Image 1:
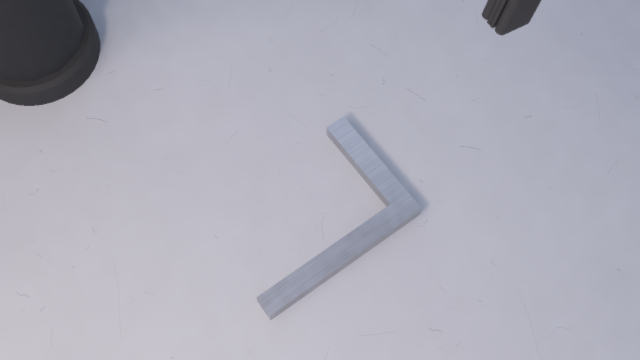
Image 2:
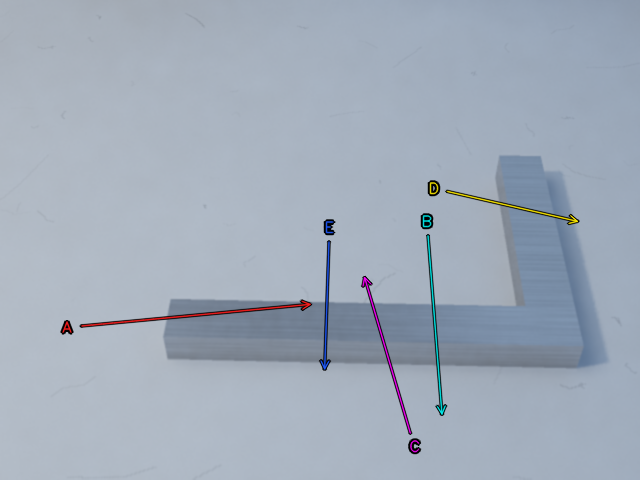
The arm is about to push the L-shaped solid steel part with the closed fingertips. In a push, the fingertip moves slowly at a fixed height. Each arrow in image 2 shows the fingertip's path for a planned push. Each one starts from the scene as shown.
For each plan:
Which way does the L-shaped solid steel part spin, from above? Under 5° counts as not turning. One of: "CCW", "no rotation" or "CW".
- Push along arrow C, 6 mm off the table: CW
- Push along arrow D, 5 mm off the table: CW
